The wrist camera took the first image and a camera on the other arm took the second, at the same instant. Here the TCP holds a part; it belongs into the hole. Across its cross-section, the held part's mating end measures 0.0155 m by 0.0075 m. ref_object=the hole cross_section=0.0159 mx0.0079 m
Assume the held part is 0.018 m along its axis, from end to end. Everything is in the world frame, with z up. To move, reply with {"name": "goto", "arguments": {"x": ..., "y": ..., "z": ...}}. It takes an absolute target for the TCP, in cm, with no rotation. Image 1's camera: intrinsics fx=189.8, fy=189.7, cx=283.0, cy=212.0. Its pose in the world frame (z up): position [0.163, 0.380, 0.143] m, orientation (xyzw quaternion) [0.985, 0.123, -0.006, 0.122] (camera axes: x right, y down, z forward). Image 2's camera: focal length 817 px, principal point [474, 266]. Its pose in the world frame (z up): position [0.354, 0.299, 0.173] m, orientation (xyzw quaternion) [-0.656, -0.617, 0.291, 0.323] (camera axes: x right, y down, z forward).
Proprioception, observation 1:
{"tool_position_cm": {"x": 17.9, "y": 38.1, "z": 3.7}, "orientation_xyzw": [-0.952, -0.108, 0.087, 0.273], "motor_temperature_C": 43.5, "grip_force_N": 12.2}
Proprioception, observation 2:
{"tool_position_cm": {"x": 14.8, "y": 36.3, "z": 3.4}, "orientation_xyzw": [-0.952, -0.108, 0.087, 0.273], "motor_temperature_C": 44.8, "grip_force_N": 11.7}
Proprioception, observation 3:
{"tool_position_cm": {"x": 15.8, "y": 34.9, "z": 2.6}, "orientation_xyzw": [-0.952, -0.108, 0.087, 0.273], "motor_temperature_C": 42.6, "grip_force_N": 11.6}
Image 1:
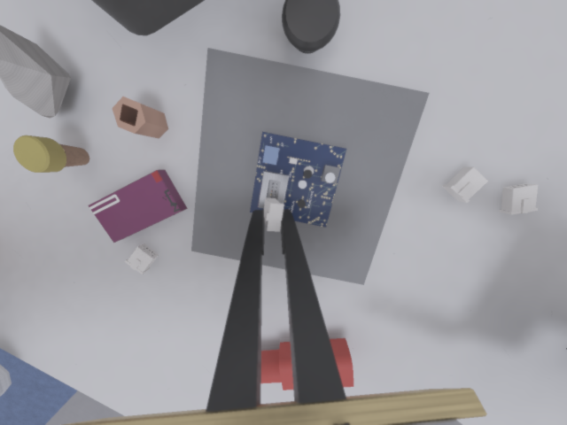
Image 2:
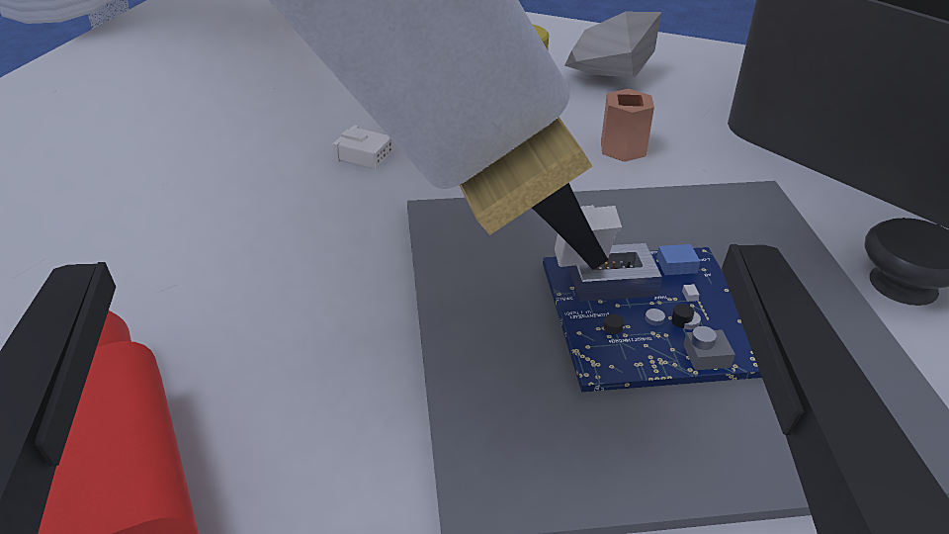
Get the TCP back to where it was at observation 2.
{"name": "goto", "arguments": {"x": 14.8, "y": 36.3, "z": 3.4}}

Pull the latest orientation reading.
[-0.952, -0.108, 0.087, 0.273]

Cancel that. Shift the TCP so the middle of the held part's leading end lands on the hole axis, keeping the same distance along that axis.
{"name": "goto", "arguments": {"x": 15.8, "y": 36.0, "z": 2.6}}

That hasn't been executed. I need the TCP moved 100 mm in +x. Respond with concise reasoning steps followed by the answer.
Now at {"x": 15.8, "y": 34.9, "z": 2.6}
Move by {"x": 10.0, "y": 0.0, "z": 0.0}
x: 15.8 + 10.0 = 25.8
y: 34.9 + 0.0 = 34.9
z: 2.6 + 0.0 = 2.6
Final answer: {"name": "goto", "arguments": {"x": 25.8, "y": 34.9, "z": 2.6}}
